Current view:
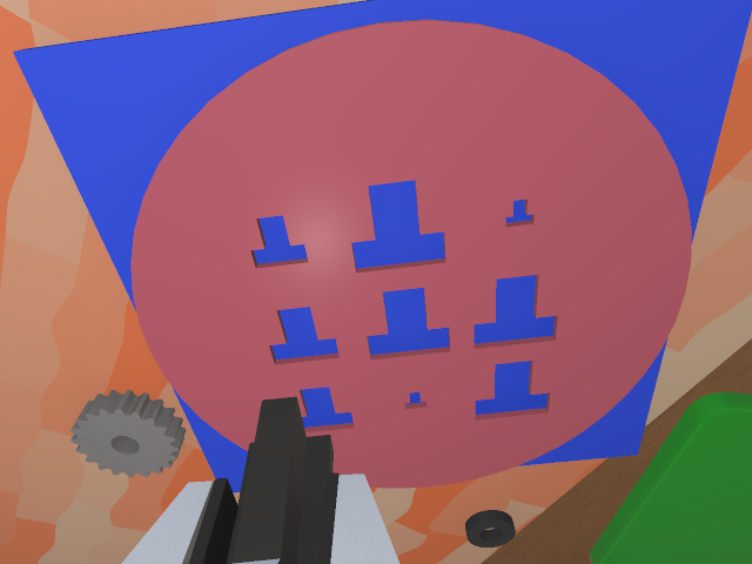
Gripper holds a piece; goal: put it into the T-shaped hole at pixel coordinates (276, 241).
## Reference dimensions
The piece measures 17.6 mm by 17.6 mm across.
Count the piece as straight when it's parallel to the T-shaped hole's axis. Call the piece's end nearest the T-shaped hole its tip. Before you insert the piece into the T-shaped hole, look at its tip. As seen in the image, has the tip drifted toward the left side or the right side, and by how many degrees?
The left side, 2.0 degrees
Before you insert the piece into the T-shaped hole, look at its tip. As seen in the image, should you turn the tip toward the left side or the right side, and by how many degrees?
The right side, 2.0 degrees
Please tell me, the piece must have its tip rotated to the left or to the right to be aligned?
To the right.
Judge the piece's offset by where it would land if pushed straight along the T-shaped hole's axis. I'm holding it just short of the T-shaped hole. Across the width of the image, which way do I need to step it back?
To the left.
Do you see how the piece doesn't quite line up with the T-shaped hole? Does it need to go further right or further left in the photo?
It needs to go further left.
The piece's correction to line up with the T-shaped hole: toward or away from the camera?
Away
